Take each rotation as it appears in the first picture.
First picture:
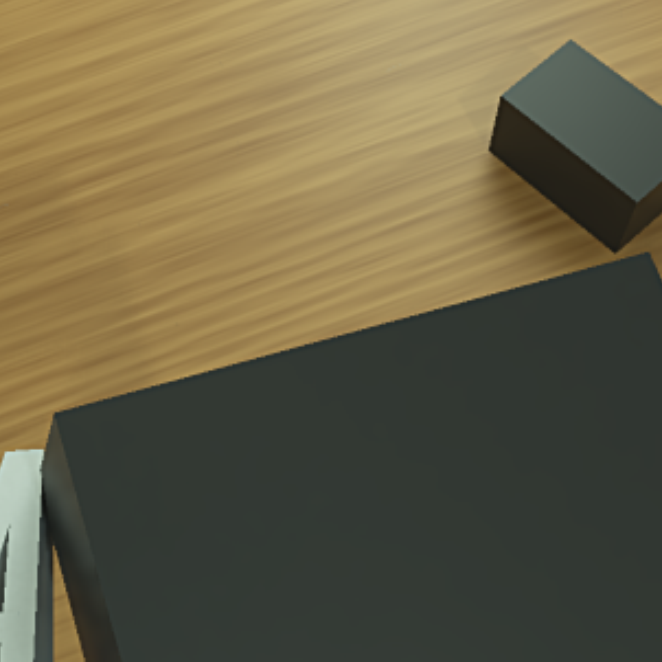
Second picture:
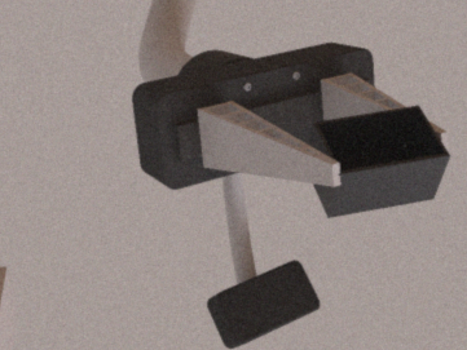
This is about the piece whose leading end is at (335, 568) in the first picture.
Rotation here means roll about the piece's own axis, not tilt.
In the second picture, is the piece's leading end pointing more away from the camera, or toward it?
toward
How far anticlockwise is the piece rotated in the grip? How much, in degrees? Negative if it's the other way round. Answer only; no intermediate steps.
+13
